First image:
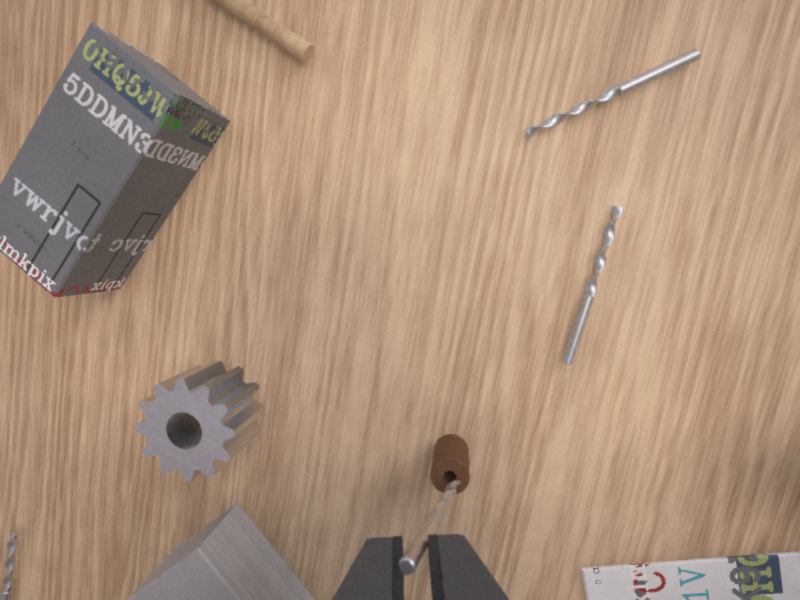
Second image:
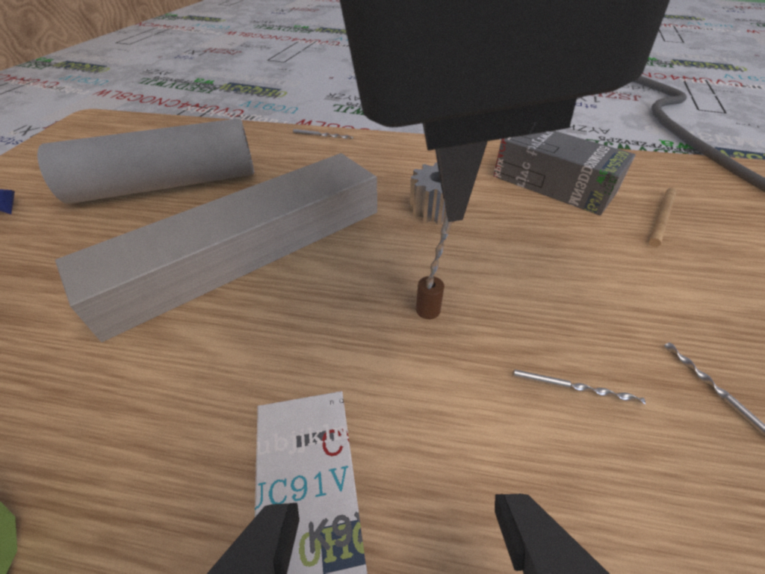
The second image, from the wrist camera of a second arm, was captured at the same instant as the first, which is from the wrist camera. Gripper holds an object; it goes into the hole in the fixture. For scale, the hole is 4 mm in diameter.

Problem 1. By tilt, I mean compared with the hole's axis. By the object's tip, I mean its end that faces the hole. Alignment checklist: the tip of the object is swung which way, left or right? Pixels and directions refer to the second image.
left
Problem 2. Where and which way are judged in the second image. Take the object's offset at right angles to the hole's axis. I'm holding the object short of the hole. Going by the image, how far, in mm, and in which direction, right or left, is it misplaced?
1.2 mm, left
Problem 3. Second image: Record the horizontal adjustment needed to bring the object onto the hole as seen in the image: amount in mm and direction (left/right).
1.2 mm right
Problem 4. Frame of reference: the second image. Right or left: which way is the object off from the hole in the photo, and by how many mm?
Left, 1.2 mm
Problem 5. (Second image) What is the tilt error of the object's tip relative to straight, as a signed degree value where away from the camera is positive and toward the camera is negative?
-12°
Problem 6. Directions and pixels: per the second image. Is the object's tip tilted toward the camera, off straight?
Yes.
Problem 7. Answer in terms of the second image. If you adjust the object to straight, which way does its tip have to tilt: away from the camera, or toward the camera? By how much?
Away from the camera, 12 degrees
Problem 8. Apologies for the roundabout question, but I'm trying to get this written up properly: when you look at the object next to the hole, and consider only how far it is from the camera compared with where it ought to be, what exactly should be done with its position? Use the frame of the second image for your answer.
Move it farther from the camera
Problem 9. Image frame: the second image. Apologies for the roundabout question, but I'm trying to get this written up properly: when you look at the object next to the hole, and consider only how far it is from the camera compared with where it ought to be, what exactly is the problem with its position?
It's too close to the camera
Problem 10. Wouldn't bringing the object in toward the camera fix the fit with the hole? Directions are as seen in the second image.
No
